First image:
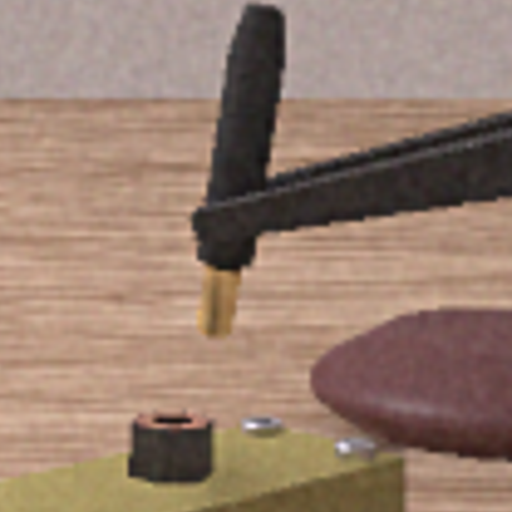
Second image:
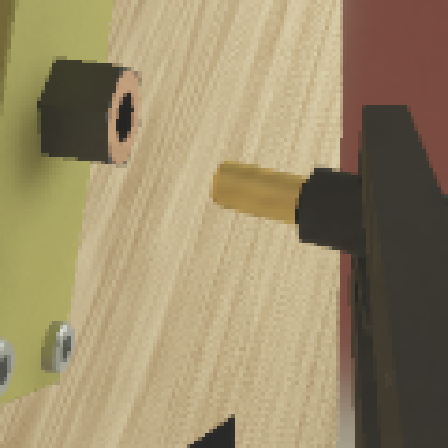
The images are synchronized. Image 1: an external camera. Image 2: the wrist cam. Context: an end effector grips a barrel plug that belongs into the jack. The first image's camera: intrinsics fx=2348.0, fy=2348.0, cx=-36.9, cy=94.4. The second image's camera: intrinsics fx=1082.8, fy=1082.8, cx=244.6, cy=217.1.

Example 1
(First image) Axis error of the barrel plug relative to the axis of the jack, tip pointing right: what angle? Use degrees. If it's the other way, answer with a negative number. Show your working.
Tip at [213, 334]
30 mm back along its center line: [244, 136]
If it were straight, that would be at [215, 133]
The difference has a component of 28.6 px right
At about 6.86 px/mm, that's 28.6 / 6.86 = 4.2 mm
Its back end leans asin(4.2 / 30) = 8° that way, so its tip points left
Final answer: -8
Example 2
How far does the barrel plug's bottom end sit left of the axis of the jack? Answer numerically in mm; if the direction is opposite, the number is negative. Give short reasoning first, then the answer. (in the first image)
Tip at [213, 334], jack at [171, 420]
Gap along the axis ≈ 12.6 mm
Pushed straight in, it lands at [212, 417]
Its miss has a component of 40.3 px right
Scale that way ≈ 6.78 px/mm
Offset = 40.3 / 6.78 = 5.9 mm
Final answer: -5.9
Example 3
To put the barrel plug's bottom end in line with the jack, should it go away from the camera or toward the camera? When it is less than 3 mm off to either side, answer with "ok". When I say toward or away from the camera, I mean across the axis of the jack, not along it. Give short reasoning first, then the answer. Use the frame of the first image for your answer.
The first image: tip at [213, 334], jack at [171, 420]
The second image: tip at [217, 181], jack at [124, 117]
Let g be the gap along the axis, d the offset away from the first image's camera, and s the offset to the right in the first image
s ≈ 5.9 mm
In the first image it looks 12.8 mm out along the axis: 0.97 g + 0.24 d = 12.8
In the second image it looks 5.6 mm across the axis (down is positive): 0.75 d + 0.66 s = 5.6
Solving: g = 12.6 mm, d = 2.3 mm
Final answer: ok
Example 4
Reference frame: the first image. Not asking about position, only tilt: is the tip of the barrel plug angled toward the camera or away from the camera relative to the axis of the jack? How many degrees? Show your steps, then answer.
If it were straight, the barrel plug would be seen about 78° from end-on
It's seen about 78° from end-on
Its back end leans 78 - 78 = 0°
Final answer: 0°
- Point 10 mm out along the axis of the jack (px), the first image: [172, 354]
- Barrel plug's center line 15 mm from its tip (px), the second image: [345, 212]
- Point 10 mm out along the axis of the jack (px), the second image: [207, 129]
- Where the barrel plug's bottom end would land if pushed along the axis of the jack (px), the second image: [110, 166]
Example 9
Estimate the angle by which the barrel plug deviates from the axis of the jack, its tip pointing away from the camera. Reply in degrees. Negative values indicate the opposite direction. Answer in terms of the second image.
7
